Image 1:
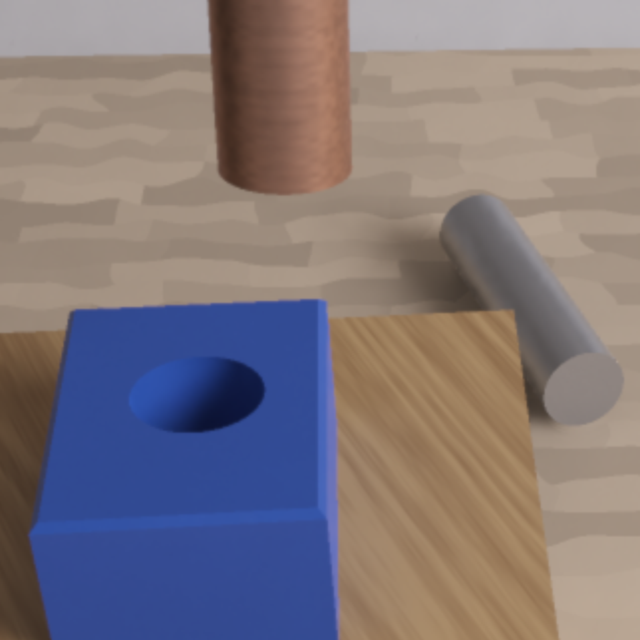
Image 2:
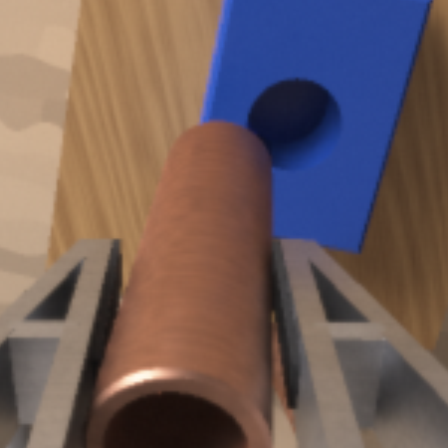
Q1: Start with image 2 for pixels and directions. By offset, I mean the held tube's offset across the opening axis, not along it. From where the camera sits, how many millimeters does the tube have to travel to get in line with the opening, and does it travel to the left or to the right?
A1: 17 mm, to the right

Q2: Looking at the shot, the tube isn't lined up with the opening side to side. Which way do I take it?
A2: Right

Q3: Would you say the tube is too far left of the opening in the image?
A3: Yes

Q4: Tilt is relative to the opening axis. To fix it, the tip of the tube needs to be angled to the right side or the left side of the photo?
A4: It needs to be angled to the left side.

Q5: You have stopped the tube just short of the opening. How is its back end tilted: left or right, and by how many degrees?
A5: Left, 3°

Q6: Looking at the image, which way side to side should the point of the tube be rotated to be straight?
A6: Left

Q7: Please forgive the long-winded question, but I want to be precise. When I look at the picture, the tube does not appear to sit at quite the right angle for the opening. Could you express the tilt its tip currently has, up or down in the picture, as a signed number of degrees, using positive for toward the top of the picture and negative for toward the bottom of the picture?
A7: +5°

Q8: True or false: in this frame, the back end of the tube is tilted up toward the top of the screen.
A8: False
